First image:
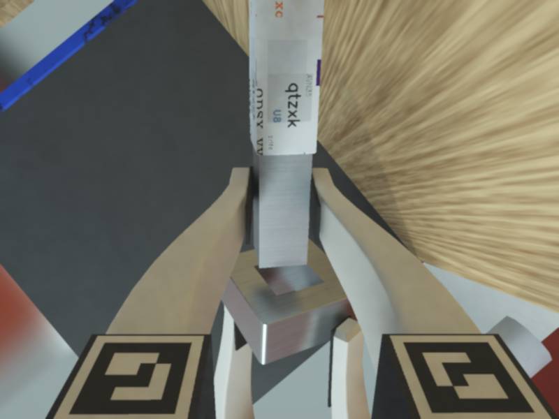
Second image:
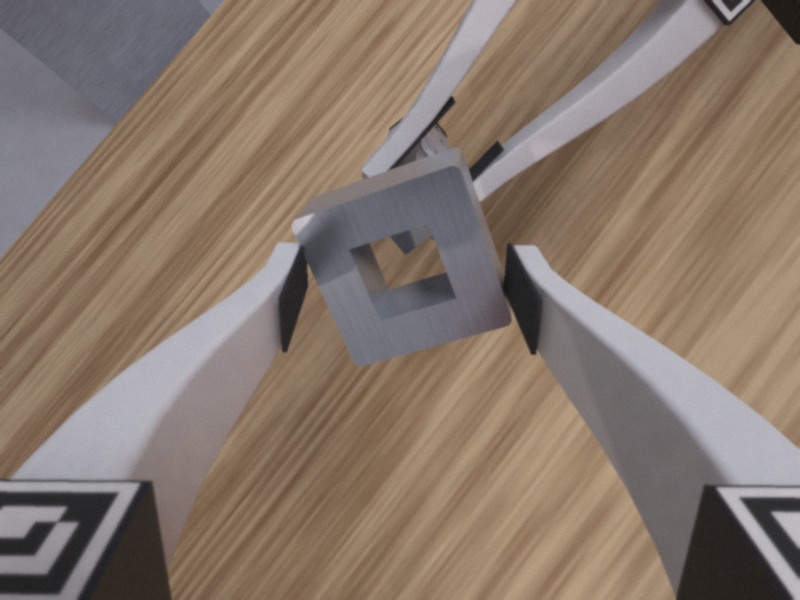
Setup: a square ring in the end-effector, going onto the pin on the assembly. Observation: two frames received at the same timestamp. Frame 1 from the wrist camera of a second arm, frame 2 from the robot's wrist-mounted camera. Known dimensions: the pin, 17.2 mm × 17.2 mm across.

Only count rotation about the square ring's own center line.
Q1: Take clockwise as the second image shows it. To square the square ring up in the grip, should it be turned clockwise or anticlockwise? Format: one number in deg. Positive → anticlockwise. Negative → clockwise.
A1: -21.9
